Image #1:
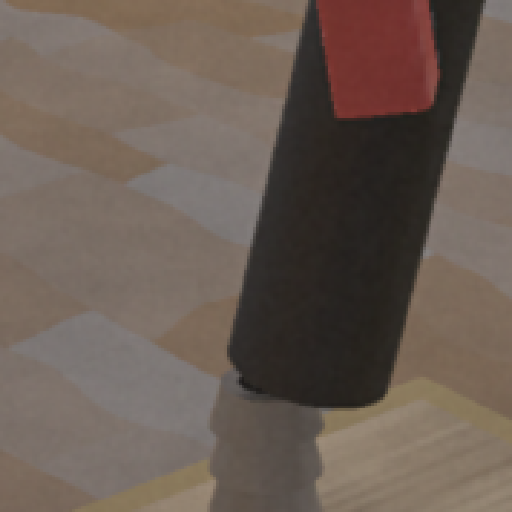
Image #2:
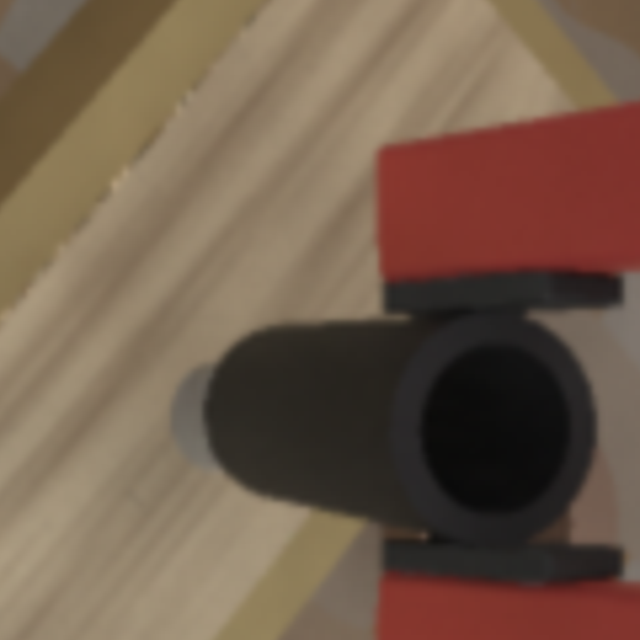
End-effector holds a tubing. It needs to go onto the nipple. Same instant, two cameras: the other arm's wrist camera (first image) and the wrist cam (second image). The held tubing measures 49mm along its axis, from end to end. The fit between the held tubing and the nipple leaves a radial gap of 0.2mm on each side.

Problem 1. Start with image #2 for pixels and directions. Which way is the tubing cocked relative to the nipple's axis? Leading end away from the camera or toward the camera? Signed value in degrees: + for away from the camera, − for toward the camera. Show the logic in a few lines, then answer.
If it were straight, the tubing would be seen about 31° from end-on
It's seen about 19° from end-on
Its tail end leans 31 - 19 = 12° toward the camera, so its leading end points away from the camera
Answer: 12

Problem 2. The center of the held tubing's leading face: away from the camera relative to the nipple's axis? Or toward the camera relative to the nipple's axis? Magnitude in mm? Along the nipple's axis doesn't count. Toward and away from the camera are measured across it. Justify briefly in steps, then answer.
Image #2: leading end at (285, 412), nipple at (312, 418)
Image #1: leading end at (307, 370), nipple at (266, 381)
Let g be the gap along the axis, d the offset away from image #2's camera, and s the offset downward in image #2
s ≈ -0.6 mm
In image #2 it looks -2.8 mm out along the axis: 0.53 g + 0.85 d = -2.8
In image #1 it looks 1.2 mm out along the axis: 0.9 g + 0.06 d + 0.43 s = 1.2
Solving: g = 1.9 mm, d = -4.5 mm
Answer: Toward, 4.5 mm
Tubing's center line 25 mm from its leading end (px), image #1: (360, 150)
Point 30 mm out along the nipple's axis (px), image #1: (268, 111)
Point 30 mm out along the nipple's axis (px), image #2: (490, 422)
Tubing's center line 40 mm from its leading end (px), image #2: (448, 425)
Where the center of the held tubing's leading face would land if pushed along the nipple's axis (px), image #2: (275, 412)
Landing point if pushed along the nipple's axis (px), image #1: (307, 386)

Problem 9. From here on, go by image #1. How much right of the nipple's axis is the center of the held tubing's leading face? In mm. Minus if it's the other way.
4.3
